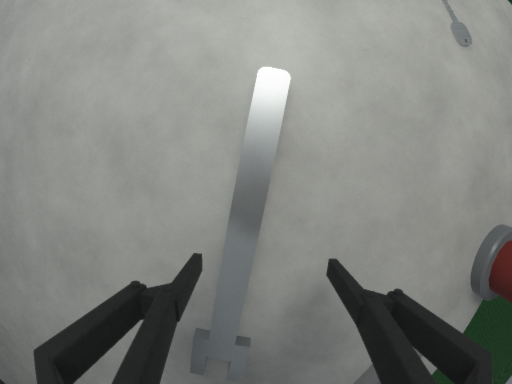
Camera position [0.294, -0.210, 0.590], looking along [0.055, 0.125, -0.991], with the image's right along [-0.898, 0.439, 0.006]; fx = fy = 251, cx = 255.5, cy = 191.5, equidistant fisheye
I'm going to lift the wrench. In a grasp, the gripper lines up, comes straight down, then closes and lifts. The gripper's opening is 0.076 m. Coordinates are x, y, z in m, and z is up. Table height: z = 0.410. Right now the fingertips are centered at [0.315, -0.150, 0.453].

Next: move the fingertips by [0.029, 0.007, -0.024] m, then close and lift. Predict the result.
The fingers miss it, and close on air.

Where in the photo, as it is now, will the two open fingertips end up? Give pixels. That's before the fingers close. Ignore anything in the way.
[179, 271] and [284, 278]

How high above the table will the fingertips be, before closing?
0.019 m

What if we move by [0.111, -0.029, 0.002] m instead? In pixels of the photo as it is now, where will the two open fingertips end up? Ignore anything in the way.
[65, 277] and [151, 297]

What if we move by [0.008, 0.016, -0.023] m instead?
[209, 272] and [315, 276]
